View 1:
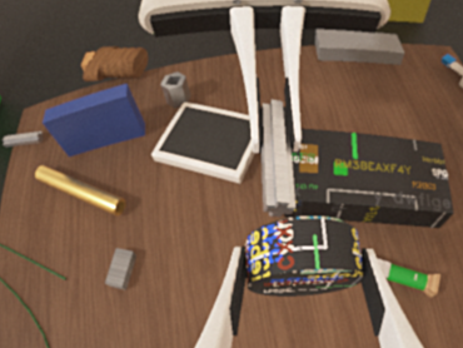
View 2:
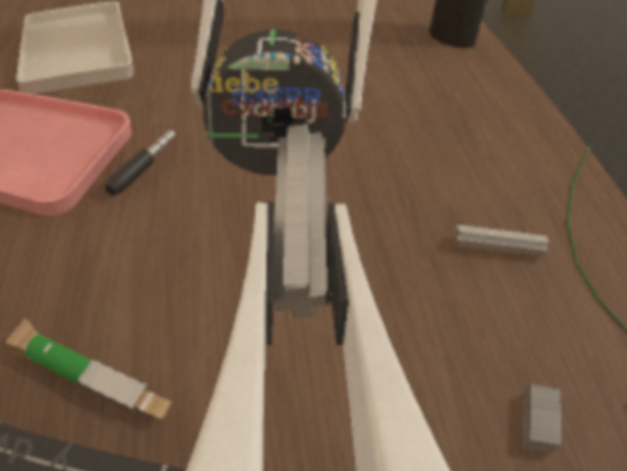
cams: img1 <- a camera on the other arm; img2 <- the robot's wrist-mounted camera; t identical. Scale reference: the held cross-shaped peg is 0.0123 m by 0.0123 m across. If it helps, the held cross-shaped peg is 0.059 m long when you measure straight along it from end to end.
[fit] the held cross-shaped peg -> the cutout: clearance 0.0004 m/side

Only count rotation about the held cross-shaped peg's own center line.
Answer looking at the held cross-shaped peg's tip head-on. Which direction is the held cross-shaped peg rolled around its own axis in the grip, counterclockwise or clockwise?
Clockwise
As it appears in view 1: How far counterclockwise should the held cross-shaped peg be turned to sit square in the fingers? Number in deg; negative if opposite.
13
